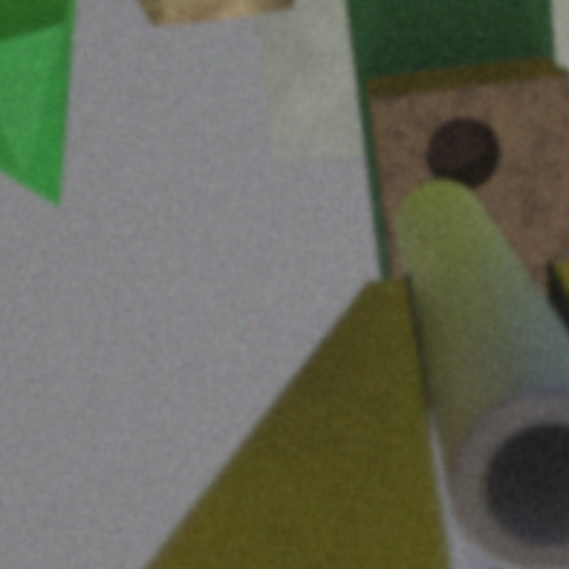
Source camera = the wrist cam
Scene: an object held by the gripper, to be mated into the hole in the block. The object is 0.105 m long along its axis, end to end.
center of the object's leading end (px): (440, 226)
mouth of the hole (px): (463, 154)
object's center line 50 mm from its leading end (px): (472, 301)
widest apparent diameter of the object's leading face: 92 px
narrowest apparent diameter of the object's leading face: 89 px
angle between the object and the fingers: 16 deg
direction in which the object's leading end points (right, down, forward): [-0.03, -0.22, 0.98]
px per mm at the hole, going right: 5.1
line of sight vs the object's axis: 11 deg
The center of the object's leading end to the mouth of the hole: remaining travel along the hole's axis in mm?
Hard to tell when looking along the axis: roughly 34 to 59 mm. A look from the side would settle it.
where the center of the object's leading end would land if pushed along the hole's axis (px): (419, 164)
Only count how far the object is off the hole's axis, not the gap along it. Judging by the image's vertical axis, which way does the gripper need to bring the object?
Up
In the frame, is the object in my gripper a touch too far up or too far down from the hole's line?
down
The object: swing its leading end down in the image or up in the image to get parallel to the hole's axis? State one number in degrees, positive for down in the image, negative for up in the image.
-3
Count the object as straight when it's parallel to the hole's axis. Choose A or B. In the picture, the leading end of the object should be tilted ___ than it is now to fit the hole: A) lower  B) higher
B
